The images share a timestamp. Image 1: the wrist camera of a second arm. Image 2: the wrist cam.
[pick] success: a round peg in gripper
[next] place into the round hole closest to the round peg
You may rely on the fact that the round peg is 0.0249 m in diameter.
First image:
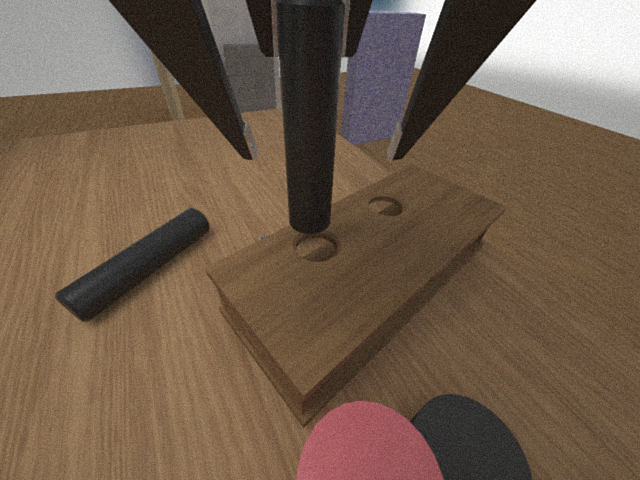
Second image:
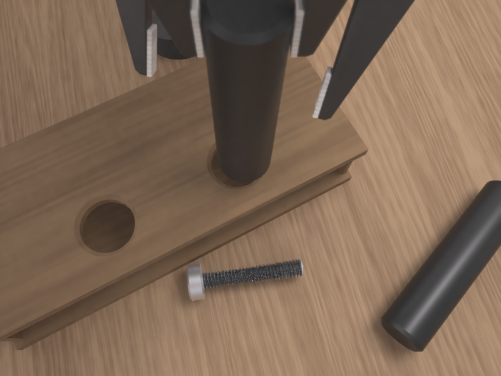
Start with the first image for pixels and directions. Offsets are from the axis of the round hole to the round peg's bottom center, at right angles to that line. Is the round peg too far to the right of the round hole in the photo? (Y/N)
N

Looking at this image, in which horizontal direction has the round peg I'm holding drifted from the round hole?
To the left.

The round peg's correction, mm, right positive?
4.8 mm

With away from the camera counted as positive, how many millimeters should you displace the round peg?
-3.9 mm

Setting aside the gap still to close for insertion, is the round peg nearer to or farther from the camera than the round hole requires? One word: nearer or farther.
farther

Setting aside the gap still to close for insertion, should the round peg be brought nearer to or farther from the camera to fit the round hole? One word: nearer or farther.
nearer
